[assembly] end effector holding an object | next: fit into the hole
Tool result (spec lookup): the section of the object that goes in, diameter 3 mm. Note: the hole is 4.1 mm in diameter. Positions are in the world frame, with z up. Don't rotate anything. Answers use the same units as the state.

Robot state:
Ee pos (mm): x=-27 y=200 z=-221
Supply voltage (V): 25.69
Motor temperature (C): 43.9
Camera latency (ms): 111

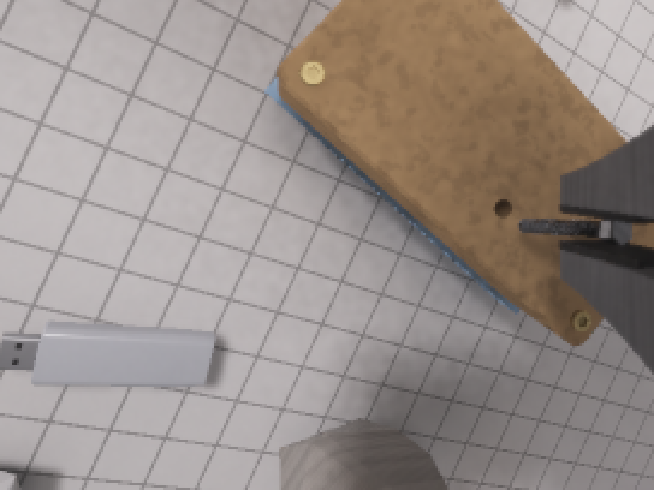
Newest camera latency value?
111 ms
